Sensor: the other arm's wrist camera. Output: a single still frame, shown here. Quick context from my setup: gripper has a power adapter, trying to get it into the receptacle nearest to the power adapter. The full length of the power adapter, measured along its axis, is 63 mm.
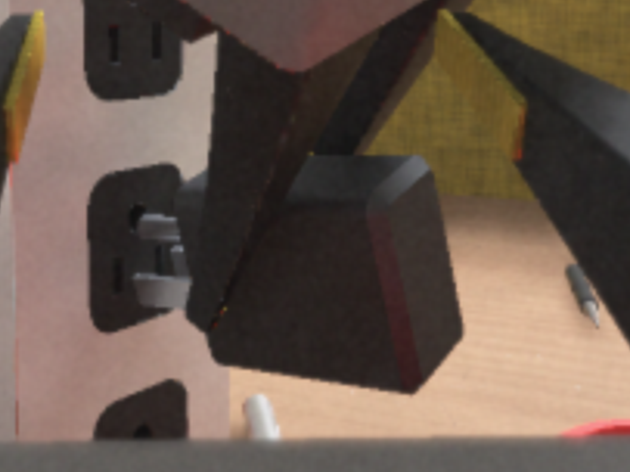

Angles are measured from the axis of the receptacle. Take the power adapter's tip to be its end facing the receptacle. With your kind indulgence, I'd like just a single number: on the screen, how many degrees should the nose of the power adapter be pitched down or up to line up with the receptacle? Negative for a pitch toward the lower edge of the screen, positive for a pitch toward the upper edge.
+4.3°
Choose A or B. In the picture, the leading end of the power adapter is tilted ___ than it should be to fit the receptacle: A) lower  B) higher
A
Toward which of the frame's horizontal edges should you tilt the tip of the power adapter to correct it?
Toward the top edge
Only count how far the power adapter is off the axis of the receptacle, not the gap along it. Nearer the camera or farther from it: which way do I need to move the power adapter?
Nearer the camera.
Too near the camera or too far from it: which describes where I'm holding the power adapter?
Too far from it.
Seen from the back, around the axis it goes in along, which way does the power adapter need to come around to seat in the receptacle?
Clockwise
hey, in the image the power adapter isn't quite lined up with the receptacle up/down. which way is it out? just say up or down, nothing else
down
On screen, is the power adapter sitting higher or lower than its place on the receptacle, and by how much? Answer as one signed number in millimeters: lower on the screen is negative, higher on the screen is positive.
-1 mm
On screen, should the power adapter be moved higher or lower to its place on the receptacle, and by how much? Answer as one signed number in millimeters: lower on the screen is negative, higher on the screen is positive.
+1 mm
